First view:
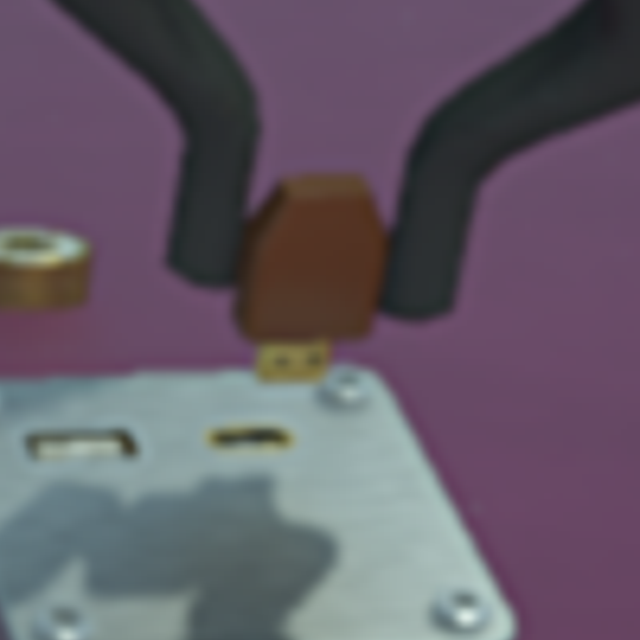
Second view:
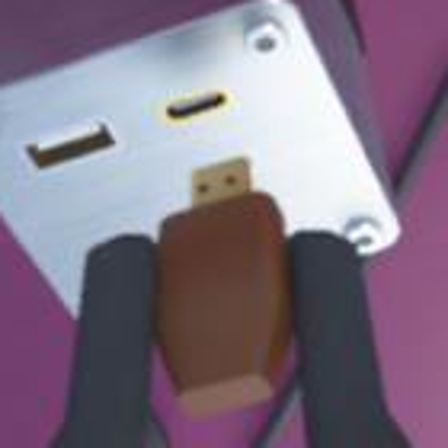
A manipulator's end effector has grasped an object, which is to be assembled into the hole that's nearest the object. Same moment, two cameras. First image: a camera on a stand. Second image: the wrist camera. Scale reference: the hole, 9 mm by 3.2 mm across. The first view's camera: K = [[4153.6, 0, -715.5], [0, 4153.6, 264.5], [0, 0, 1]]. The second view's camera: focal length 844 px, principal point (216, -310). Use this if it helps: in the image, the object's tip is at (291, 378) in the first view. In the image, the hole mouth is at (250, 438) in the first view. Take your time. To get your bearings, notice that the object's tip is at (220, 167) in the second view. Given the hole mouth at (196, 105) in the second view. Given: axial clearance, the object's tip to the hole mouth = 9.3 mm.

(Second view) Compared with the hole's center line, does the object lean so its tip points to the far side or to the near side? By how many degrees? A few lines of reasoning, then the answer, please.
If it were straight, the object would be seen about 51° from end-on
It's seen about 52° from end-on
Its rear end leans 52 - 51 = 1° to the far side, so its tip points to the near side
=> near side, 1 deg

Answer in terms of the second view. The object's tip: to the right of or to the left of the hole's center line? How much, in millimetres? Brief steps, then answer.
Tip at (220, 167), hole at (196, 105)
Gap along the axis ≈ 9.3 mm
Pushed straight in, it lands at (219, 107)
Its miss has a component of 23.0 px right
Scale that way ≈ 7.16 px/mm
Offset = 23.0 / 7.16 = 3.2 mm
=> right, 3.2 mm

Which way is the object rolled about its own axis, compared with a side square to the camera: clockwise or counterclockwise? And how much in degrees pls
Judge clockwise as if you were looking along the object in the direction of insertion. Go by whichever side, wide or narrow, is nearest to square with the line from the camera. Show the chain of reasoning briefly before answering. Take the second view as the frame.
Across its tip, its midline runs from (191, 175) to (250, 158)
Square to the camera, that would run from (188, 168) to (252, 166)
So it's rolled about 21° counterclockwise
=> counterclockwise, 21 deg

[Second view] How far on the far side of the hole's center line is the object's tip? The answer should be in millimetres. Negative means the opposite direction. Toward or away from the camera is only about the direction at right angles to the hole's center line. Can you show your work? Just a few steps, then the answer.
The second view: tip at (220, 167), hole at (196, 105)
The first view: tip at (291, 378), hole at (250, 438)
Let g be the gap along the axis, d the offset away from the second view's camera, and s the offset to the right in the second view
s ≈ 3.2 mm
In the second view it looks 7.2 mm out along the axis: 0.74 g + 0.67 d - 0.01 s = 7.2
In the first view it looks 7.4 mm out along the axis: 0.83 g - 0.56 d = 7.4
Solving: g = 9.3 mm, d = 0.5 mm
=> 0.5

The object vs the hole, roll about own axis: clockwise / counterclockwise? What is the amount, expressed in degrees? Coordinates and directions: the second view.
clockwise, 1 deg

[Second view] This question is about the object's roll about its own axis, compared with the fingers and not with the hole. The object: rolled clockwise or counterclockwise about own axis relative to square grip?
counterclockwise

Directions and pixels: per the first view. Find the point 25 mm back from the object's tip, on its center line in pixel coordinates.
(325, 189)

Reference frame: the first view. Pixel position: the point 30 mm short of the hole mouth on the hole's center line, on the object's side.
(290, 213)

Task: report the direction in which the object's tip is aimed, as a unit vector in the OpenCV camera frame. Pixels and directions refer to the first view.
[-0.01, 0.83, 0.56]

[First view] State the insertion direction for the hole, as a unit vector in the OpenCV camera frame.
[-0.02, 0.84, 0.55]

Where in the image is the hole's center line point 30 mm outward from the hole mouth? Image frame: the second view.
(194, 337)

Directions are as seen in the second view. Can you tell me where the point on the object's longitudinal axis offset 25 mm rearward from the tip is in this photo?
(225, 388)

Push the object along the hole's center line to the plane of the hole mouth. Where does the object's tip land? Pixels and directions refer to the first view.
(278, 446)

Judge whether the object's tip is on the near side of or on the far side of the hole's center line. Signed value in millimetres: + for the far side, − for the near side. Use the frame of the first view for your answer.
-0.5
